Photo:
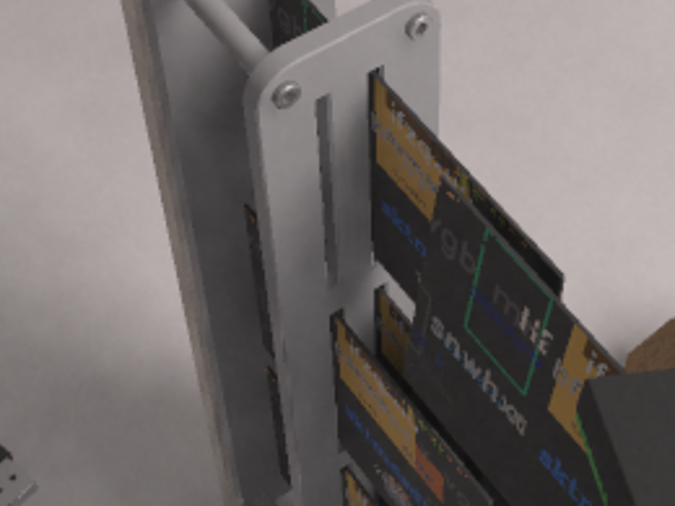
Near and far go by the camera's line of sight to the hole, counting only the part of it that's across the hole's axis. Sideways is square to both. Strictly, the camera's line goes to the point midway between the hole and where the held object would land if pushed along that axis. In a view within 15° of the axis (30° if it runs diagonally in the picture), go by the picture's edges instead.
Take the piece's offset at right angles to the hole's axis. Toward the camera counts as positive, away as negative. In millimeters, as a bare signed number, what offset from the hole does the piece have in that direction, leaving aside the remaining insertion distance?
3
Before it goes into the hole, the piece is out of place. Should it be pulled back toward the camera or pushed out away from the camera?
Pushed out
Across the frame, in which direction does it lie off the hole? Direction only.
right
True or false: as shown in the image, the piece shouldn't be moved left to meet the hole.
False
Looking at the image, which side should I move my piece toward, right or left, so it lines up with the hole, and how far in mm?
Left, 3 mm
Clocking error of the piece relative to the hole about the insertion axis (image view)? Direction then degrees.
CW 8 deg
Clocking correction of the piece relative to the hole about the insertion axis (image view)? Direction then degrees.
CCW 8 deg
